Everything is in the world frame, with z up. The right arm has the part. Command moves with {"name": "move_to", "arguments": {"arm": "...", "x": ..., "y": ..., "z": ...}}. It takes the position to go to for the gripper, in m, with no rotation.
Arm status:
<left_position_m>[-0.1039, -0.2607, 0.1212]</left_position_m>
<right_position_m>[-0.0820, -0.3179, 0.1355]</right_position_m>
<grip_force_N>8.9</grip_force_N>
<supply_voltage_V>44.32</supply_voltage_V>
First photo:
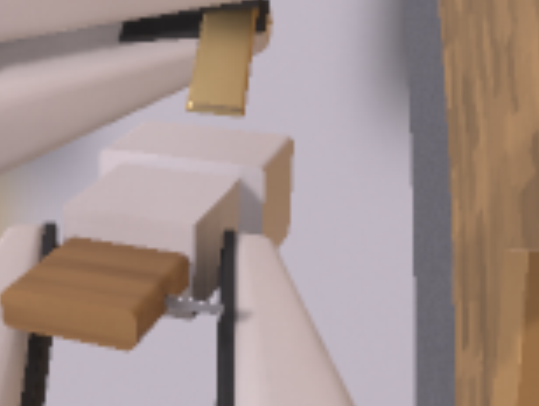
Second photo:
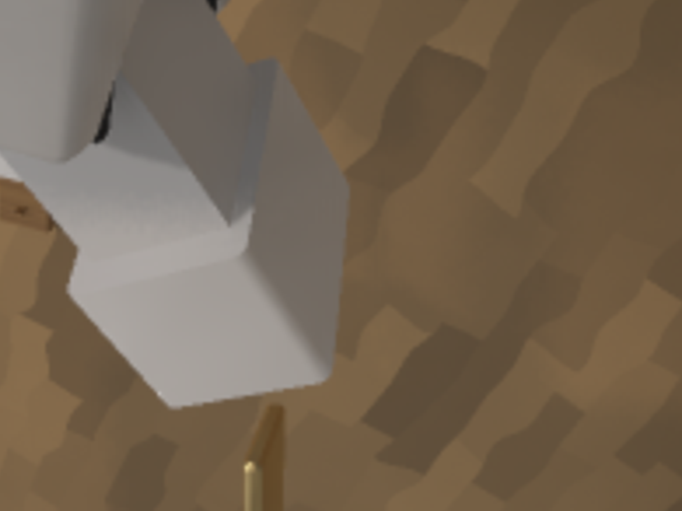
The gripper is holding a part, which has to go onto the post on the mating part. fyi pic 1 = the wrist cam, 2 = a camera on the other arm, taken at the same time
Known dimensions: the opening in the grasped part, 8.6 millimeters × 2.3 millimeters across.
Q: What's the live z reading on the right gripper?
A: 0.1355 m
